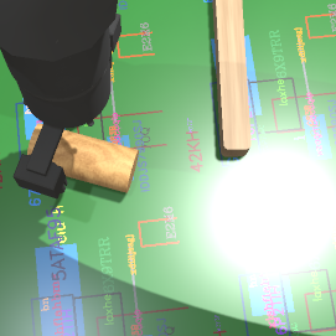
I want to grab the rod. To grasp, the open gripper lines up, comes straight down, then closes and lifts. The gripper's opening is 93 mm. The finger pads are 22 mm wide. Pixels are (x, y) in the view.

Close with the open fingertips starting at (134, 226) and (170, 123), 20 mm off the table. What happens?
The fingers miss it, and close on air.
